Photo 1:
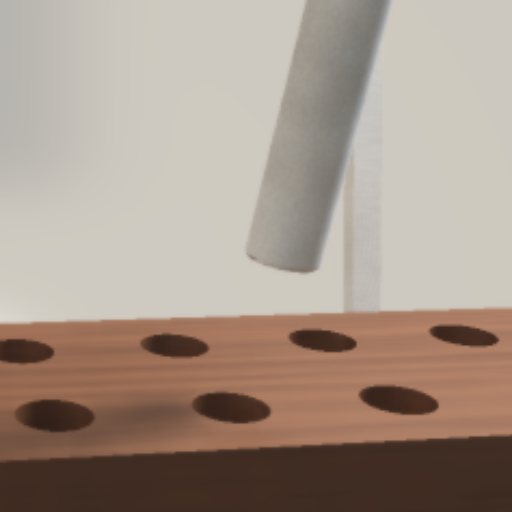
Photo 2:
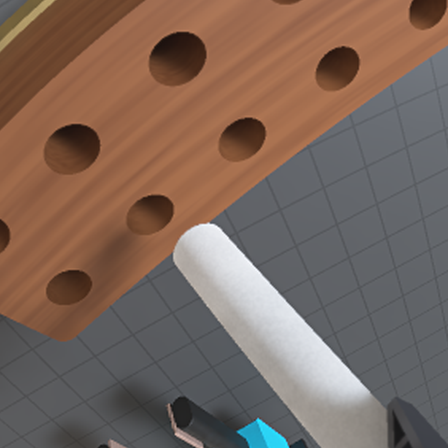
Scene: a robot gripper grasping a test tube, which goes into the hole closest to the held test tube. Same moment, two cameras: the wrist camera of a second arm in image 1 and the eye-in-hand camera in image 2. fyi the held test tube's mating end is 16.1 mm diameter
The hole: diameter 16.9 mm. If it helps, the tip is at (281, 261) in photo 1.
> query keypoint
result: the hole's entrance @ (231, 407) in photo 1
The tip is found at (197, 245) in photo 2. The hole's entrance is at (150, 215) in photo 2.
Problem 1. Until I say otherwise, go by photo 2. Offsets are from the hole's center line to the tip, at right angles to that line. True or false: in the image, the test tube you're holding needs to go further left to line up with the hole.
True
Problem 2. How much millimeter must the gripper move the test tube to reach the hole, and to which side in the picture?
8 mm to the left
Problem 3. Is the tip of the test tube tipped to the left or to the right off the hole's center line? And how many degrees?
left, 8°
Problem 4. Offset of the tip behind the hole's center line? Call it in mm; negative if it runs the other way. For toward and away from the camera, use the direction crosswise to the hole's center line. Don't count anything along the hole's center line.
-9
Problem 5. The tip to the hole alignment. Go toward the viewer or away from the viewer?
away
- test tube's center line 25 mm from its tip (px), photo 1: (311, 146)
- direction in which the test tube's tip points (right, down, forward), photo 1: [-0.16, 0.93, 0.34]
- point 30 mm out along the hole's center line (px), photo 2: (180, 276)
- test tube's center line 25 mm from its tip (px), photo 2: (243, 300)
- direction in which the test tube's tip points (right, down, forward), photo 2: [-0.61, -0.63, 0.49]
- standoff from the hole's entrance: 30 mm
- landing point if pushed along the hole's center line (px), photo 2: (163, 184)
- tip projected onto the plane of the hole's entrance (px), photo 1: (266, 394)
